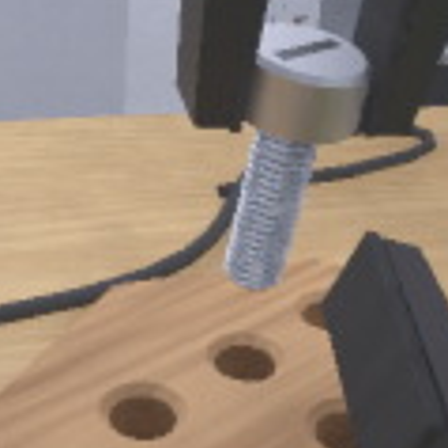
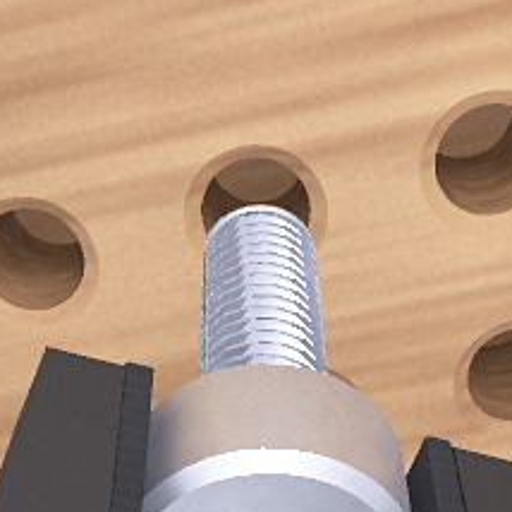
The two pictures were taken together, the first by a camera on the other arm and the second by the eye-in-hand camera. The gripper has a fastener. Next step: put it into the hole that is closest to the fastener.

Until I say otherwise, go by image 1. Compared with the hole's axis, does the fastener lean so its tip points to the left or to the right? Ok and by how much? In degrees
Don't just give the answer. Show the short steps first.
Tip at (252, 272)
30 mm back along its center line: (285, 142)
If it were straight, that would be at (268, 130)
The difference has a component of 18.6 px to the right
At about 5.51 px/mm, that's 18.6 / 5.51 = 3.4 mm
Its rear end leans asin(3.4 / 30) = 7° that way, so its tip points to the left
=> 7° left
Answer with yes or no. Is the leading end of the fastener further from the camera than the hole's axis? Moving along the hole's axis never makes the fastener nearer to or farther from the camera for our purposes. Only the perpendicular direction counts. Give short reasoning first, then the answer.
Image 1: tip at (252, 272), hole at (246, 355)
Image 2: tip at (259, 253), hole at (255, 217)
Let g be the gap along the axis, d the offset away from image 1's camera, and s the offset to the right in image 1
s ≈ -1.1 mm
In image 1 it looks 16.4 mm out along the axis: 0.8 g + 0.59 d = 16.4
In image 2 it looks 3.7 mm out along the axis: 0.32 g - 0.76 d + 0.57 s = 3.7
Solving: g = 18.8 mm, d = 2.2 mm
=> yes
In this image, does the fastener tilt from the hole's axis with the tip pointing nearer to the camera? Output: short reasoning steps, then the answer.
If it were straight, the fastener would be seen about 59° from end-on
It's seen about 52° from end-on
Its rear end leans 59 - 52 = 7° nearer to the camera, so its tip points further from the camera
=> no
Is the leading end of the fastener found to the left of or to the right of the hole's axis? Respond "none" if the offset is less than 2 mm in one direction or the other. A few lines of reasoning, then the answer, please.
Tip at (252, 272), hole at (246, 355)
Gap along the axis ≈ 18.8 mm
Pushed straight in, it lands at (242, 349)
Its miss has a component of 5.1 px to the left
Scale that way ≈ 4.76 px/mm
Offset = 5.1 / 4.76 = 1.1 mm
=> none
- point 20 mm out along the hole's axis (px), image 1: (257, 273)
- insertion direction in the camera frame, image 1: [-0.01, 0.87, 0.49]
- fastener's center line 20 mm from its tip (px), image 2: (262, 363)
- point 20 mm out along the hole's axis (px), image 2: (254, 280)
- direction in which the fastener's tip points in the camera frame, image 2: [0.00, -0.65, 0.76]
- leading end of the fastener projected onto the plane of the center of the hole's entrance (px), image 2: (260, 197)
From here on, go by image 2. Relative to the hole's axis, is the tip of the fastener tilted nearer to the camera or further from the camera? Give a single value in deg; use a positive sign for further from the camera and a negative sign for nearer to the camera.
-10
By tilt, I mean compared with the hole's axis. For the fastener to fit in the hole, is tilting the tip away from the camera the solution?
Yes
